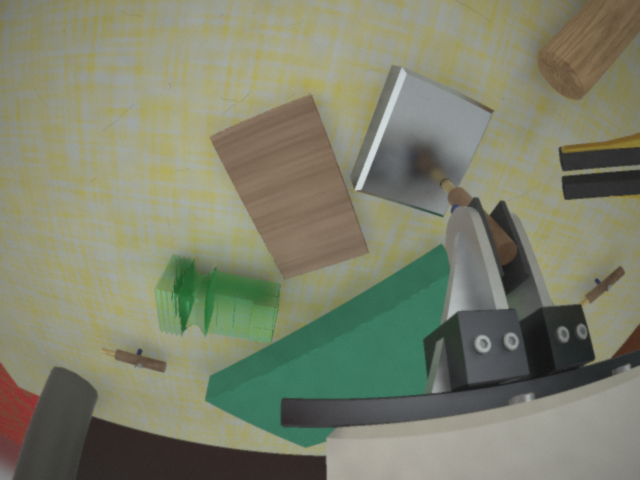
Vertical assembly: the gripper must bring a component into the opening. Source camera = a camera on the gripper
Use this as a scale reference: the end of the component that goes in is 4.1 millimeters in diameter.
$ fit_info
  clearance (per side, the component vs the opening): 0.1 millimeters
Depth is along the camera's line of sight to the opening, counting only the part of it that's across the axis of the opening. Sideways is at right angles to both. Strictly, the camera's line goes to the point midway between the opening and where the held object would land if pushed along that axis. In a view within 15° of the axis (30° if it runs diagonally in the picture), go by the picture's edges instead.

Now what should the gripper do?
It's lined up and straight, so slide it straight in.
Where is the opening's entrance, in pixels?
[445, 183]
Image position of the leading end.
[445, 183]
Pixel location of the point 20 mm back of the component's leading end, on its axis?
[466, 207]
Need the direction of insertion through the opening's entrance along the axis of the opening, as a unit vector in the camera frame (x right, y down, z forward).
[-0.04, -0.54, 0.84]
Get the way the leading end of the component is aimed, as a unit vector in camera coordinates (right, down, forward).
[-0.04, -0.54, 0.84]
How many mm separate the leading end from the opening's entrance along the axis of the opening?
0 mm
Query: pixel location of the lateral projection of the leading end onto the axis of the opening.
[445, 183]
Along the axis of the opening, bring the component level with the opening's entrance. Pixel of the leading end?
[445, 183]
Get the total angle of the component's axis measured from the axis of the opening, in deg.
0
